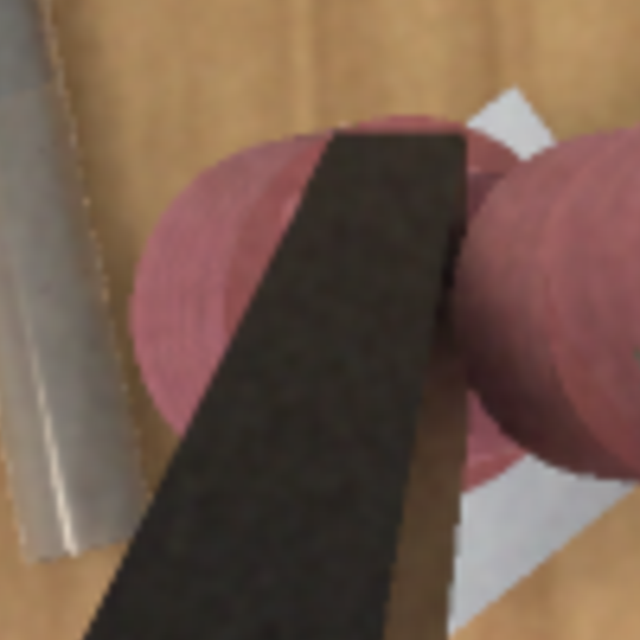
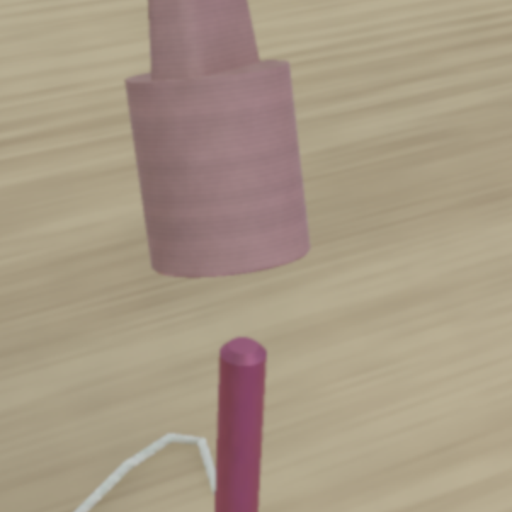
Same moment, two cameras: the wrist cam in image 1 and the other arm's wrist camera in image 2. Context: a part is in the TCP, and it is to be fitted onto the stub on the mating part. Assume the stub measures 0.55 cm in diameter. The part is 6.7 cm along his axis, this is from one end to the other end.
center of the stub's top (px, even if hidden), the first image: x=355, y=364
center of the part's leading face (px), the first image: x=296, y=309
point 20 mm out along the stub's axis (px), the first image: x=315, y=366
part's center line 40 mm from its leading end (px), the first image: x=553, y=304
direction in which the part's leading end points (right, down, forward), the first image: [-0.36, 0.21, 0.91]
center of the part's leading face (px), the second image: x=231, y=259
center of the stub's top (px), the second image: x=243, y=345
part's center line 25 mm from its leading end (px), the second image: x=201, y=24
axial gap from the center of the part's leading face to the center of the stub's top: 13.2 mm
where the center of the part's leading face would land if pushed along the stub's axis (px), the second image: x=227, y=359
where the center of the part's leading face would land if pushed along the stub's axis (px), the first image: x=324, y=312
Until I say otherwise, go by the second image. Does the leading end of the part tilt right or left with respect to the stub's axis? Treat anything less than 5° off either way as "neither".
right
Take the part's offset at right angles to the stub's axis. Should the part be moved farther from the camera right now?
Yes
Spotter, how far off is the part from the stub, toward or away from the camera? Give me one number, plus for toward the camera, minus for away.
+2.9 mm
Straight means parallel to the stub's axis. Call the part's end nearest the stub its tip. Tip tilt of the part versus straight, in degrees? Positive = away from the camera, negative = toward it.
-19°
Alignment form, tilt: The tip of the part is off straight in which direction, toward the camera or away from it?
The tip is off straight by 19° toward the camera.
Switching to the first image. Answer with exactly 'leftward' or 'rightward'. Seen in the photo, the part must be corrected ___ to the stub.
rightward
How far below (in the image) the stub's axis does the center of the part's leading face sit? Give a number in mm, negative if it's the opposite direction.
-2.8
